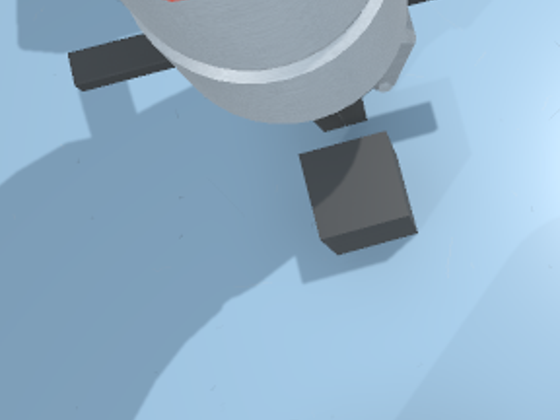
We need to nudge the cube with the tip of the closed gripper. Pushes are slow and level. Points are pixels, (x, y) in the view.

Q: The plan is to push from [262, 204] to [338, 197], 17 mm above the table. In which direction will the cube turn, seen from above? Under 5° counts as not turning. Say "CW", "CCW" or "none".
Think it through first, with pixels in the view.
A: In the view, it goes mostly right.
The center of mass is at [360, 195].
The push's line passes through the center of mass.
Pushing right, through the center of mass, slides it with almost no turn.
Answer: none
